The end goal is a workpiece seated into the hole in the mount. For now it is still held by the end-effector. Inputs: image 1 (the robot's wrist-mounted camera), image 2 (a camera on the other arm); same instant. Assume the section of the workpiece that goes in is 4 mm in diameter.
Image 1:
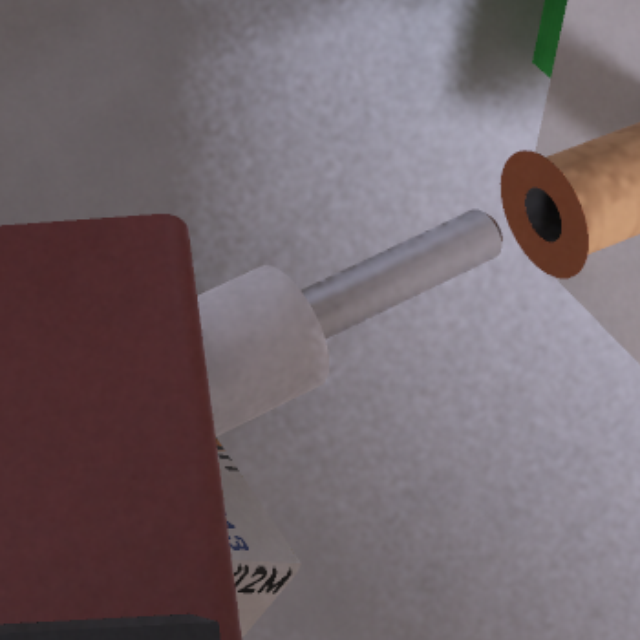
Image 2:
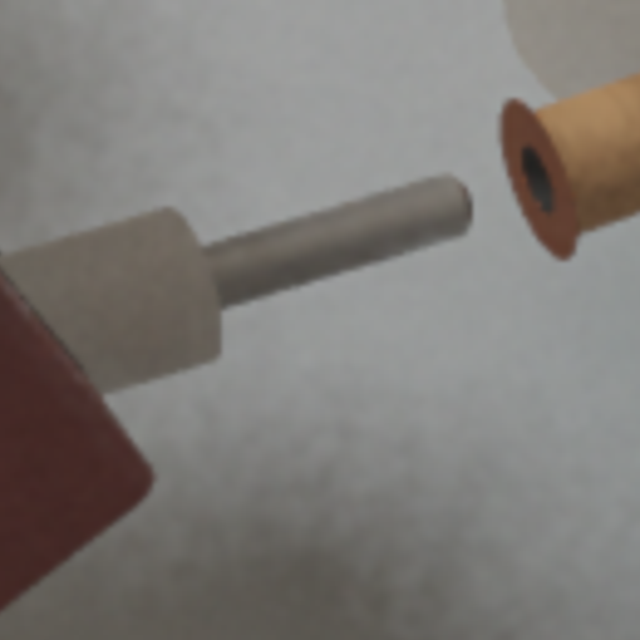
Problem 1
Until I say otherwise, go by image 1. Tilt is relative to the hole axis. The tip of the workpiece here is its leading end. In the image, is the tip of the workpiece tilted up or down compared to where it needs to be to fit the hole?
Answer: up
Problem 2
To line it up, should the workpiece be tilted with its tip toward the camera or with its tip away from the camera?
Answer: Tilt it 2° with its tip toward the camera.
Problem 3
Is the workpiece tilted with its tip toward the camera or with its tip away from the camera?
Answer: It's tilted 2° with its tip away from the camera.
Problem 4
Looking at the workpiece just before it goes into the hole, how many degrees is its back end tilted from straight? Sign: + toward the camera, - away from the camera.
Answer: +2°
